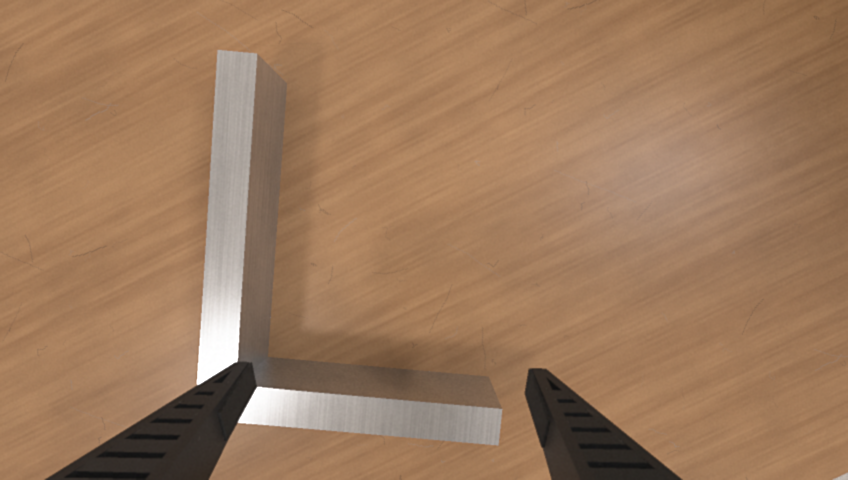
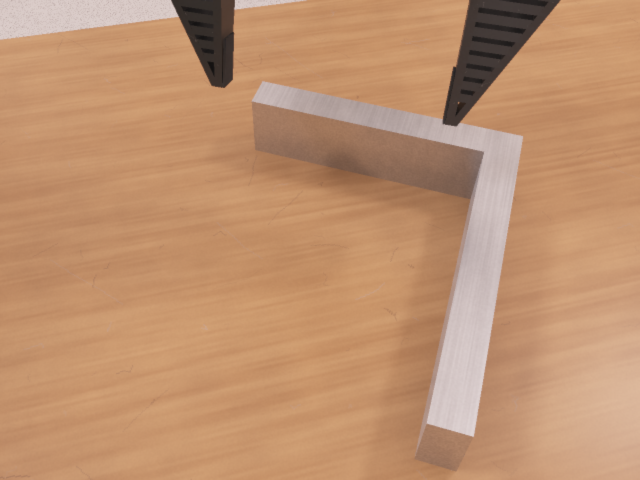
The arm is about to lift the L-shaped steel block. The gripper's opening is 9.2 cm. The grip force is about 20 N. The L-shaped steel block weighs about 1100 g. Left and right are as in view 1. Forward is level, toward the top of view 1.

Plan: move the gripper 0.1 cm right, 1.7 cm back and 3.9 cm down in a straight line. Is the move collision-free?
No.
